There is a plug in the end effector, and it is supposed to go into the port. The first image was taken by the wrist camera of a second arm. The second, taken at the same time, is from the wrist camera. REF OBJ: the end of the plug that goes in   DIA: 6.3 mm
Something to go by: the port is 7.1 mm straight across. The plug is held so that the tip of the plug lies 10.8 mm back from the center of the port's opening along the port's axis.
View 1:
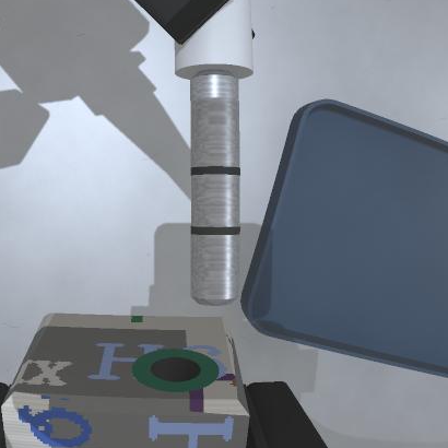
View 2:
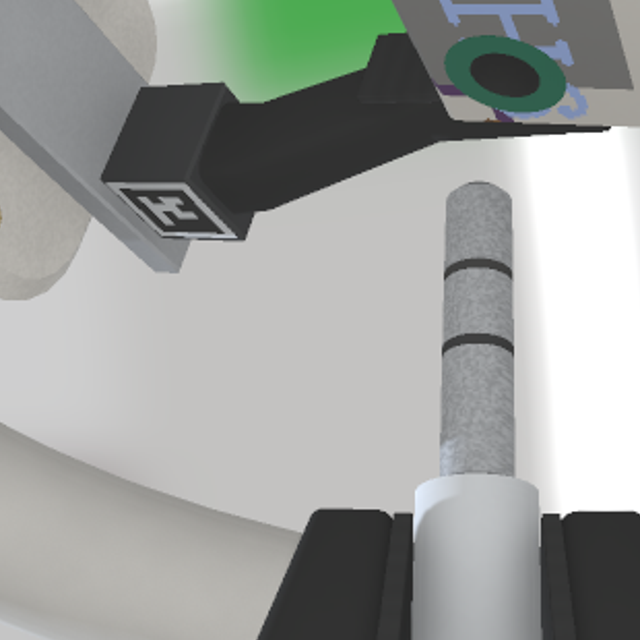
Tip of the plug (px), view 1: [214, 303]
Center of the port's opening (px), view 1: [175, 369]
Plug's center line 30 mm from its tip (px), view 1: [214, 73]
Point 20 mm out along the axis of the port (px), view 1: [180, 231]
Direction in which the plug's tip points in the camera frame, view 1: [0.00, 1.00, 0.02]
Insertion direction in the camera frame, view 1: [0.00, 0.96, 0.26]
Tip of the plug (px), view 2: [479, 194]
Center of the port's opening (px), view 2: [505, 75]
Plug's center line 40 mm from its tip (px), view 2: [476, 611]
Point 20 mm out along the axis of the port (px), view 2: [454, 255]
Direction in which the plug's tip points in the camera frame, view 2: [0.00, -0.83, 0.55]
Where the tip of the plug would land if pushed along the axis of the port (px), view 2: [504, 104]
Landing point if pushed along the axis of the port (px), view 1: [210, 374]
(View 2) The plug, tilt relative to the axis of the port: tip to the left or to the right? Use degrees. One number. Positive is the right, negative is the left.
-12.3
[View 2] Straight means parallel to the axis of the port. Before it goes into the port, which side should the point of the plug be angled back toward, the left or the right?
It should be angled back toward the right.
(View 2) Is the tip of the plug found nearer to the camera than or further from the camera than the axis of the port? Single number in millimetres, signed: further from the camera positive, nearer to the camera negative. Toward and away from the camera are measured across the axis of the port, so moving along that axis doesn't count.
4.9
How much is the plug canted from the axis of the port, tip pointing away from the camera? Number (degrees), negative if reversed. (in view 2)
6.6
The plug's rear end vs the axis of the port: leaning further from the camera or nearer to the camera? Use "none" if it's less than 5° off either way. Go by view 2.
Nearer
